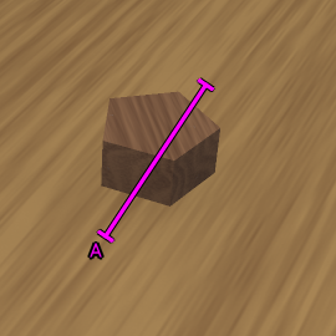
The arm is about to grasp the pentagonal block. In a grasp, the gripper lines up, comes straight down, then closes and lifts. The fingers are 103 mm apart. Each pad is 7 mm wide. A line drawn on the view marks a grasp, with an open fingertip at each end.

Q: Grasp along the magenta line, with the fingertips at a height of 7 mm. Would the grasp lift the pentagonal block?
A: Yes.
